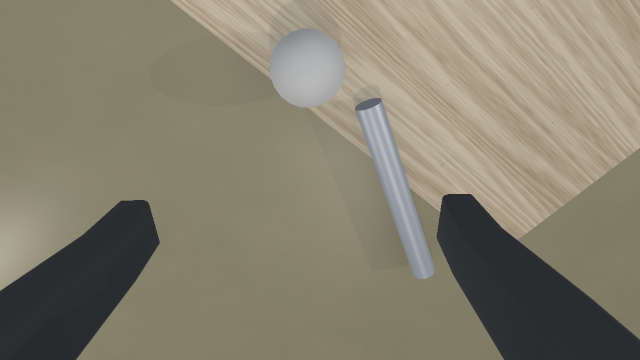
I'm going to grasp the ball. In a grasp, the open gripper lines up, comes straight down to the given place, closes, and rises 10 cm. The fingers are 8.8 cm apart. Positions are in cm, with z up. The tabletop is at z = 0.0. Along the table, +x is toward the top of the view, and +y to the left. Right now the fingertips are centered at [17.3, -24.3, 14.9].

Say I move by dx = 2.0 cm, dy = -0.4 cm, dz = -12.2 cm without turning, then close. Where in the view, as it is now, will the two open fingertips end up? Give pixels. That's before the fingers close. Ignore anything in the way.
[239, 73] and [393, 69]

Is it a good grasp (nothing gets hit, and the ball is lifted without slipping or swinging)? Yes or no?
Yes
